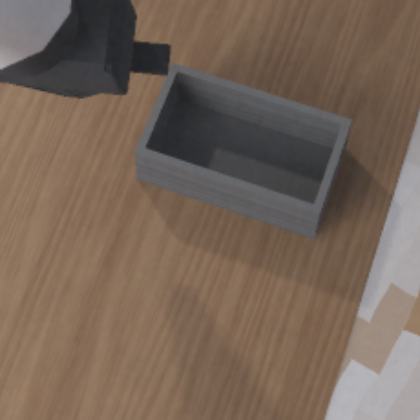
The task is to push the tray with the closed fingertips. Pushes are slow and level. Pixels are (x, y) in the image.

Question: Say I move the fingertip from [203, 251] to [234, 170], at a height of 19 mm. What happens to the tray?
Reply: It slides along with almost no turn.
